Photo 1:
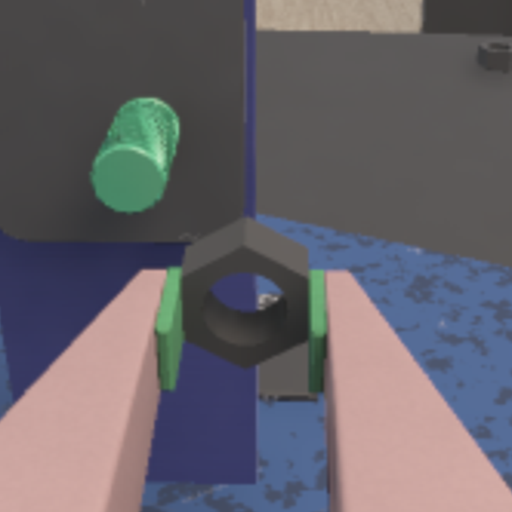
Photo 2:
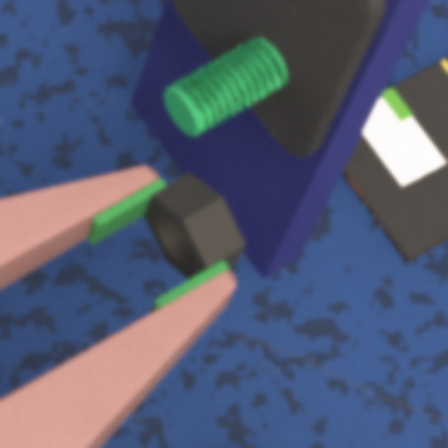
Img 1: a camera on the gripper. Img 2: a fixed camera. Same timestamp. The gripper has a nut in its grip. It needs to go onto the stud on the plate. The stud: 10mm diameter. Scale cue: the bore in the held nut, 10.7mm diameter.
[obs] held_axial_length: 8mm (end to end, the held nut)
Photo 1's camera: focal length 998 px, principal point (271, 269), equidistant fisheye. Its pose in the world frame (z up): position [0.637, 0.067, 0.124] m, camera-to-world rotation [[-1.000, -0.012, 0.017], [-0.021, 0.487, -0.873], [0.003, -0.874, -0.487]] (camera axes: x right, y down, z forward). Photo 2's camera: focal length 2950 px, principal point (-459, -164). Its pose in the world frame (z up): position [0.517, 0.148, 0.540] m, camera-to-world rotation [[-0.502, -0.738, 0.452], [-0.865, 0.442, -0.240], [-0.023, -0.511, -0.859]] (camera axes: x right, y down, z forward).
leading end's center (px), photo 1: (247, 276)
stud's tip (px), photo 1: (127, 181)
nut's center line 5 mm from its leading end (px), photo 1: (246, 295)
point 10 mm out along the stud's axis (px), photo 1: (114, 214)
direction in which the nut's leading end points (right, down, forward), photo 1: [0.01, -0.49, 0.87]
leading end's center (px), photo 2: (213, 218)
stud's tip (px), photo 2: (180, 112)
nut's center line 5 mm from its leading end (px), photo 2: (190, 231)
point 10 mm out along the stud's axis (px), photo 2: (133, 139)
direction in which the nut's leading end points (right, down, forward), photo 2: [0.86, -0.45, 0.24]
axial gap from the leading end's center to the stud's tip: 1.6 mm
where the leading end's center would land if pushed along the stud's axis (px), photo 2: (221, 213)
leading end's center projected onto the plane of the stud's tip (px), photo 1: (247, 271)
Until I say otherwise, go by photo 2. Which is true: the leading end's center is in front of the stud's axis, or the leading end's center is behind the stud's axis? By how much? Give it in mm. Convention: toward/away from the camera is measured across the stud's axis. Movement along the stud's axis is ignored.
behind, 8.5 mm
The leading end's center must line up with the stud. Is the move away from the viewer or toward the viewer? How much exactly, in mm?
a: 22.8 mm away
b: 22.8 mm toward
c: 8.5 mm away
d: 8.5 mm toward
d
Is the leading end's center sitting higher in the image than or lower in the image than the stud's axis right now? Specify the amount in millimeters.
lower, 18.5 mm
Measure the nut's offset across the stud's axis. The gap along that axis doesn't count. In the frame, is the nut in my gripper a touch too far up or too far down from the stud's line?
down
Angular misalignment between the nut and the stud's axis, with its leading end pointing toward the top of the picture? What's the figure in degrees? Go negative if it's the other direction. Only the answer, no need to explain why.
0
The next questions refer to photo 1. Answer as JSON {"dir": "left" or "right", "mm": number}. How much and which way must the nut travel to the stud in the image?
{"dir": "left", "mm": 18.1}
